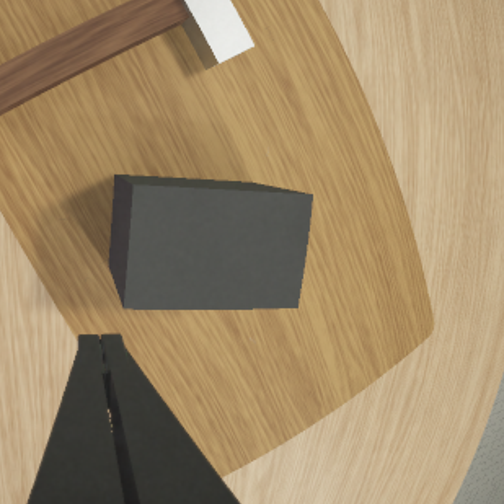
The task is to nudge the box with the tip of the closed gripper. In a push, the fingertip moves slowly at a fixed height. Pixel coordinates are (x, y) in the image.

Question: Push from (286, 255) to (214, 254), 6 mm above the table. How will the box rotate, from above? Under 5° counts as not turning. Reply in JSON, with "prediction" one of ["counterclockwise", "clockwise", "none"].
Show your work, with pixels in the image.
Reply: In the image, it goes mostly left.
The center of mass is at (200, 235). Projected to the push's height, it's at (184, 225).
The push's line passes below the center of mass.
Pushing left, below the center of mass, turns it clockwise.
Answer: {"prediction": "clockwise"}
